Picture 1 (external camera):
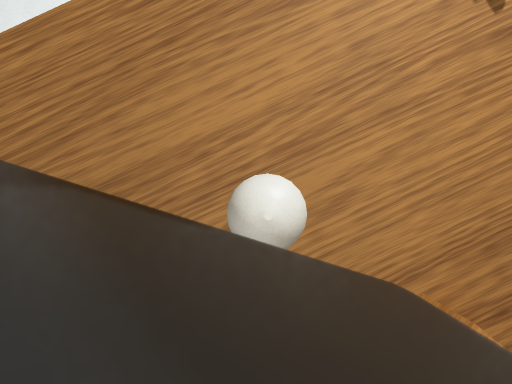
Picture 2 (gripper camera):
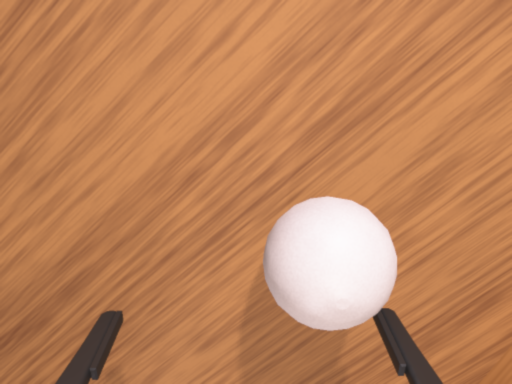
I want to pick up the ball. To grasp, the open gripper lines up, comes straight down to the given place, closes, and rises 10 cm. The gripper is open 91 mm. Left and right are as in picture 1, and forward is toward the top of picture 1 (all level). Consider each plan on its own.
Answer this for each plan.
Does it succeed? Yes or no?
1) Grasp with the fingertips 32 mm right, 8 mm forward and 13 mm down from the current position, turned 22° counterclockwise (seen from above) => Yes
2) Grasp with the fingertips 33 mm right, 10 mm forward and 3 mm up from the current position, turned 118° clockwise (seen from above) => Yes
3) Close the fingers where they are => No
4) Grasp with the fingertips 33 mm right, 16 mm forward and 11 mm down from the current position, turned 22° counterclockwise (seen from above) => Yes
